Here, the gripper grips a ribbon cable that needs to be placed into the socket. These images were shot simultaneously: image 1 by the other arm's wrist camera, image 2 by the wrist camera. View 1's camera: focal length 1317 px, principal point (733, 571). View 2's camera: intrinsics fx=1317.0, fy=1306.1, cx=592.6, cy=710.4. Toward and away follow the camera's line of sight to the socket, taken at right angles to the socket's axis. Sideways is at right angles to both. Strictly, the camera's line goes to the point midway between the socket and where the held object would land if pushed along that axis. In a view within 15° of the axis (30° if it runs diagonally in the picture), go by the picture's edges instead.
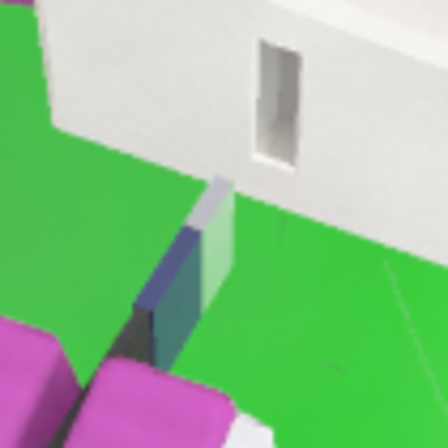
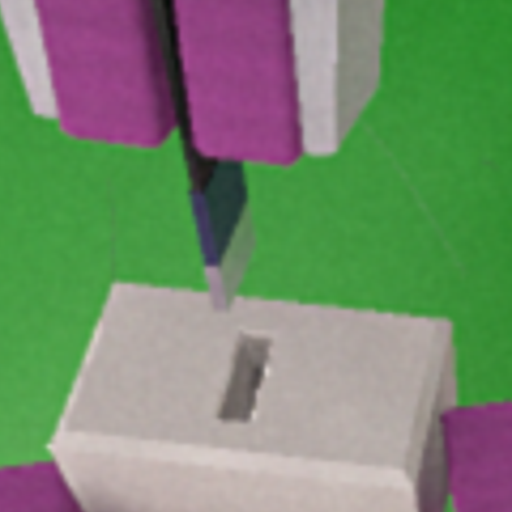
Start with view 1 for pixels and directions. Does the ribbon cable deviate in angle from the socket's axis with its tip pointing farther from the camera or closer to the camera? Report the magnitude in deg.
Closer, 2.5°
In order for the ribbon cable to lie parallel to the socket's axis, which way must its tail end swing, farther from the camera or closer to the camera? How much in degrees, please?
Closer, 2.5°
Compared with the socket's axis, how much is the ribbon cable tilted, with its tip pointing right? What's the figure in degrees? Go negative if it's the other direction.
1.4
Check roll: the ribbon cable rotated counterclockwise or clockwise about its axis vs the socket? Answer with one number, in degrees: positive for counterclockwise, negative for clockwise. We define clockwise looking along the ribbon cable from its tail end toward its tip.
-2.1
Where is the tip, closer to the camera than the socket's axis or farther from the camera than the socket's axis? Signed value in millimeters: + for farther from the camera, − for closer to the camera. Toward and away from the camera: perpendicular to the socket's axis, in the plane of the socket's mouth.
2
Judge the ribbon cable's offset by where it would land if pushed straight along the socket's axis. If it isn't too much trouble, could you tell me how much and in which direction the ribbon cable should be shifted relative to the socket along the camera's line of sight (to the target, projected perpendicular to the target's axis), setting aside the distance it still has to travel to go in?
2 mm toward the camera
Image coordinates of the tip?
(223, 222)
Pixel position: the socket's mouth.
(275, 108)
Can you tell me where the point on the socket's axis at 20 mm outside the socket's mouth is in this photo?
(134, 352)
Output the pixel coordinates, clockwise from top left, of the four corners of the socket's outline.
(256, 41), (298, 57), (293, 169), (254, 155)
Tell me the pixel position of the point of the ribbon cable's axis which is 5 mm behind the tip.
(186, 283)
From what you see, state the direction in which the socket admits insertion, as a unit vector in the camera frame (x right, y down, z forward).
[0.16, -0.81, 0.56]
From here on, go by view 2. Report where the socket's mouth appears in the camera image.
(245, 374)
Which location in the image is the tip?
(235, 276)
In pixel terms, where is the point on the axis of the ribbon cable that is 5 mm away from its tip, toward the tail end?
(224, 219)
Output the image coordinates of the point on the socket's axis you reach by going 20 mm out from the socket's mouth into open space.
(186, 153)
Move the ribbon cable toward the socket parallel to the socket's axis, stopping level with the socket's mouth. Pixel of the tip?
(254, 352)
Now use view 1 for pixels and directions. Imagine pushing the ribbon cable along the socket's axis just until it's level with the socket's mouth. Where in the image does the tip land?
(272, 137)
